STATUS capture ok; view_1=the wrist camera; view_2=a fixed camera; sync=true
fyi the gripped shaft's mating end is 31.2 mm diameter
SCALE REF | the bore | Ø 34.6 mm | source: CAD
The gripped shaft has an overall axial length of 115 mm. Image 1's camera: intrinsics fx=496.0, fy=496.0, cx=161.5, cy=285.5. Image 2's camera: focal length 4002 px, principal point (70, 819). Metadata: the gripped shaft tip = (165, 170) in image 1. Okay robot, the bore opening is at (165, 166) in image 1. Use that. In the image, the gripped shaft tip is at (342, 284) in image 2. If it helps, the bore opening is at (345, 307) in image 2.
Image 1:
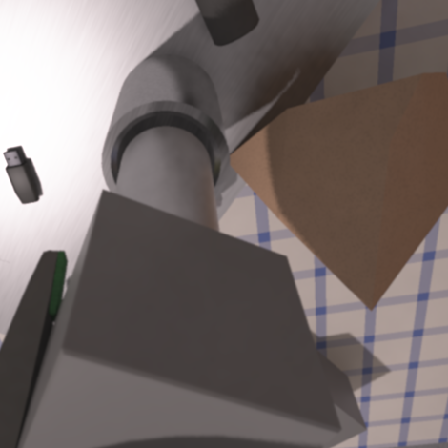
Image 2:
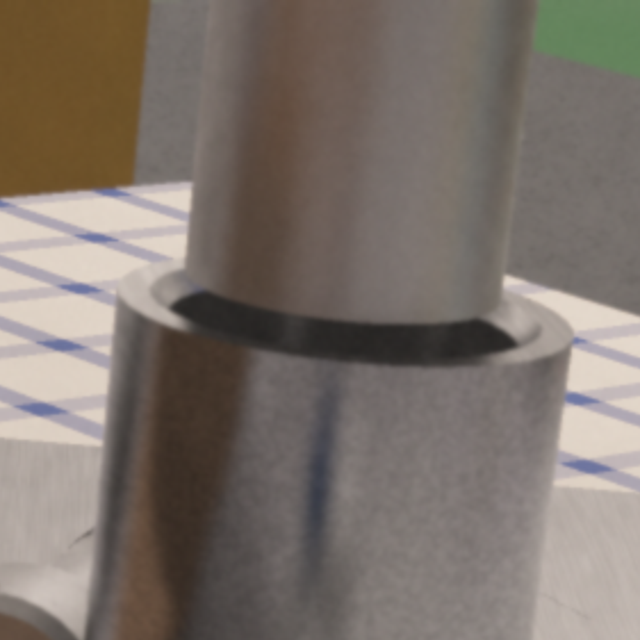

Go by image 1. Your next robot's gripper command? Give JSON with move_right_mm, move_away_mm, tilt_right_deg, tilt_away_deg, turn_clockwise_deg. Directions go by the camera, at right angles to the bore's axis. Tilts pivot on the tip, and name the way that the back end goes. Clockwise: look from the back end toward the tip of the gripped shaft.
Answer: {"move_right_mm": -0.2, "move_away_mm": -0.7, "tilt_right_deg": 0, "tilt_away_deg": 0, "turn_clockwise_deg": 0}

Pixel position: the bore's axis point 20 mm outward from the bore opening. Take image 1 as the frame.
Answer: (164, 192)

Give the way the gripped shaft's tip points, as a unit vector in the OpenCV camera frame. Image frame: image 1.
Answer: [0.02, -0.61, 0.79]

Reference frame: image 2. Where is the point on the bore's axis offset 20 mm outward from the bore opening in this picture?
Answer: (368, 104)

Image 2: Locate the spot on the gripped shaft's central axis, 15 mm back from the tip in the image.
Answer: (359, 131)

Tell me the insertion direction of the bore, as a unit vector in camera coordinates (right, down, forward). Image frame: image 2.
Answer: [-0.09, 0.93, 0.35]

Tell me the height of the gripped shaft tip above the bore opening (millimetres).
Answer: 2

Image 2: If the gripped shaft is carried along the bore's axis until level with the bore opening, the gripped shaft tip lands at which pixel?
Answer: (340, 306)

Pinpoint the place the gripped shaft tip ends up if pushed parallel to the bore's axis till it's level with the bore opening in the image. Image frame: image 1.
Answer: (165, 168)

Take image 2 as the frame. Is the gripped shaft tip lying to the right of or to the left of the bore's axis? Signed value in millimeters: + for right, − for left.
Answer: -1
